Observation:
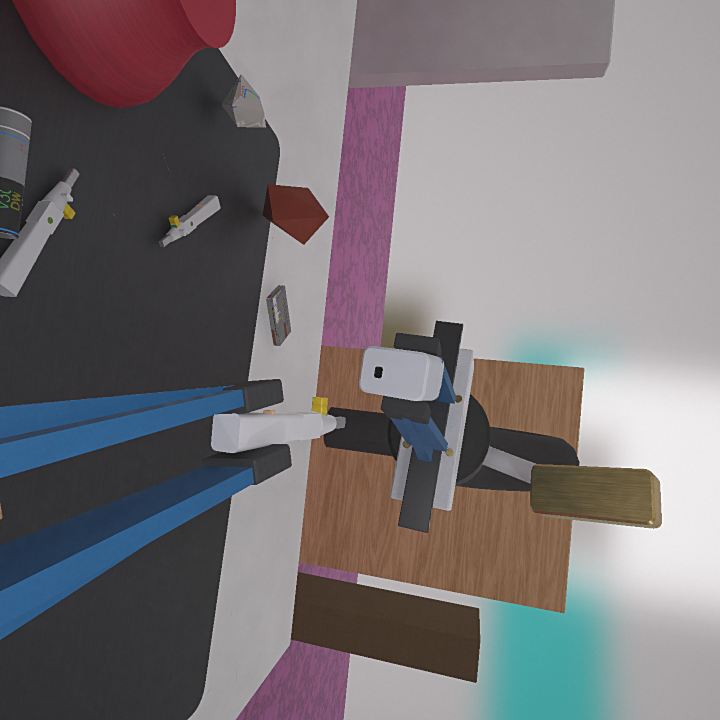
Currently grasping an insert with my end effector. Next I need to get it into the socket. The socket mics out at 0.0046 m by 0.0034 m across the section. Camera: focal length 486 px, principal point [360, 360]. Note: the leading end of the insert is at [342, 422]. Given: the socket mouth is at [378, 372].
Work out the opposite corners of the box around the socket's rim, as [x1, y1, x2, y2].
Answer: [374, 366, 382, 378]
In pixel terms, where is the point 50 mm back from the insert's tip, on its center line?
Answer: [270, 428]
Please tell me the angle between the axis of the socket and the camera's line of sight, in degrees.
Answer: 21.4°
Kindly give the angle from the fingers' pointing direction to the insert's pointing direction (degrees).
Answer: 10.4°
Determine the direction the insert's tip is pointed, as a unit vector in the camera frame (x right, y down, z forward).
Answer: [0.41, 0.08, 0.91]
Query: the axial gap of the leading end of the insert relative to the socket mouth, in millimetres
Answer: 1.2 mm
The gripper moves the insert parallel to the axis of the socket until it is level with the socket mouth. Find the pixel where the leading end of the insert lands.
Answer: [343, 422]
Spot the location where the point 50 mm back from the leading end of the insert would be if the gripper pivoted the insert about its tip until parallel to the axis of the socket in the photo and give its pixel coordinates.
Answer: [271, 430]
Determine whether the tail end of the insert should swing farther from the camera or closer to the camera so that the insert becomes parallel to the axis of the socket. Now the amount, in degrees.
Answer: closer, 0.4°
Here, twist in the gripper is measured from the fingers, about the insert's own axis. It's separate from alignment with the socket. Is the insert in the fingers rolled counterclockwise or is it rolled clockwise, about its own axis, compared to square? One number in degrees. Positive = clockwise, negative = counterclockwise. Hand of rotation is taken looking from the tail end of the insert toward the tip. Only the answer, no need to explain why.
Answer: 7.0
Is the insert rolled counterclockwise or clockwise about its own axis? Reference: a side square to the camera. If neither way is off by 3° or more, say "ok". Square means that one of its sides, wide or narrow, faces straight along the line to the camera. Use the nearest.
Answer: clockwise
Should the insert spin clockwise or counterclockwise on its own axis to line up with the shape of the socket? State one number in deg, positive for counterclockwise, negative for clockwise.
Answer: -5.4
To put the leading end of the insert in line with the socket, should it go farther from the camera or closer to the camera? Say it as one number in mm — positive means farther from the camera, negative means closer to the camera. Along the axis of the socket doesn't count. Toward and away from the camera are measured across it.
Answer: -15.5
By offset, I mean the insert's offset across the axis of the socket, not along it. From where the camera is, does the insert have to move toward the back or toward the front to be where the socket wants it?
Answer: front
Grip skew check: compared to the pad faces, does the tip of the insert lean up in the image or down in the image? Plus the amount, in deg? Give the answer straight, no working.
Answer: down, 10.0°
